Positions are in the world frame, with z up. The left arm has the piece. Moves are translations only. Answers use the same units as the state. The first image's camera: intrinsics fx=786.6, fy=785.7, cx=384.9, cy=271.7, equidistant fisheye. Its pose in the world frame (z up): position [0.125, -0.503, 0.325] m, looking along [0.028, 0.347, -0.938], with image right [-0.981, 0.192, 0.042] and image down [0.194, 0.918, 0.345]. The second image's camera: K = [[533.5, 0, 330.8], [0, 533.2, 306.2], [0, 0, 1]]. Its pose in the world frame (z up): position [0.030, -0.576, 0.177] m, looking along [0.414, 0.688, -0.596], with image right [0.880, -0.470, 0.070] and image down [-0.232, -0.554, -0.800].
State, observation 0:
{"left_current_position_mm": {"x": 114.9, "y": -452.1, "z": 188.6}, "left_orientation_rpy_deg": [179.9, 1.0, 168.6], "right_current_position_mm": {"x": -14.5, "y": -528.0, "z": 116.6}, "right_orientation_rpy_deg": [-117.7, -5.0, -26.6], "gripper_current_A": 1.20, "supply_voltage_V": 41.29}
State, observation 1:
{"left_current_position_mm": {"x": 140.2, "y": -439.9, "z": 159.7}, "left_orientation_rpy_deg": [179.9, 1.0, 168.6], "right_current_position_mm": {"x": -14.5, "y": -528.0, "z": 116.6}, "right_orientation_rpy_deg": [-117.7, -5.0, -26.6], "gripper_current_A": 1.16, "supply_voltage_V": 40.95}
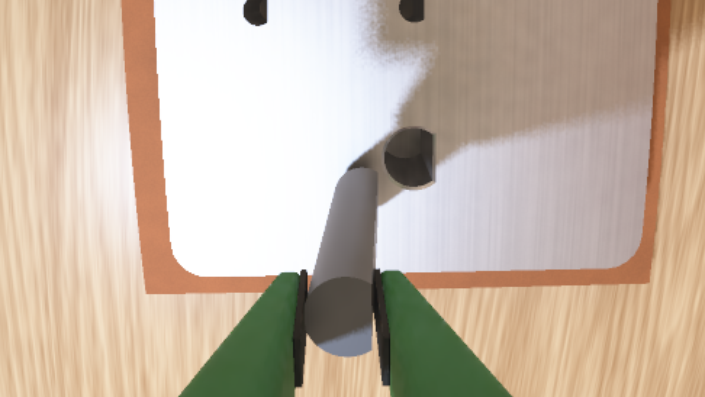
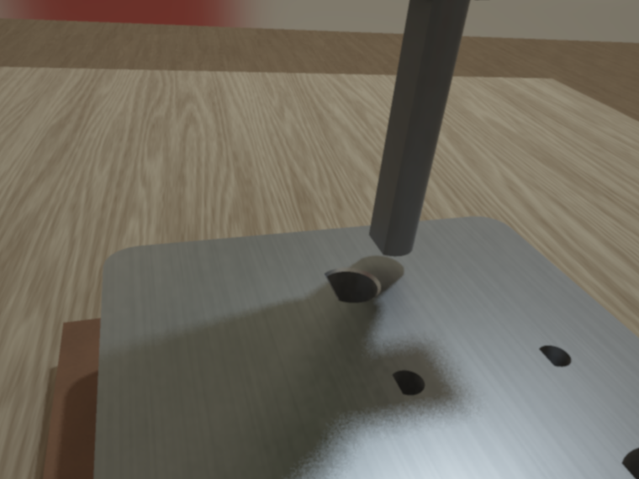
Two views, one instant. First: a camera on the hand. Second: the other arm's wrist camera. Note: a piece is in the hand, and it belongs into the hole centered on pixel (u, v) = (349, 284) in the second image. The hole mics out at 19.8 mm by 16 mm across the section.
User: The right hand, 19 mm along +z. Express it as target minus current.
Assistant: {"x": 0.0, "y": 0.0, "z": 19.0}
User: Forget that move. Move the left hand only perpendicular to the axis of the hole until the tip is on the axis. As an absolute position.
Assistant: {"x": 121.3, "y": -446.2, "z": 159.7}
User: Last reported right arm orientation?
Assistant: [-117.7, -5.0, -26.6]
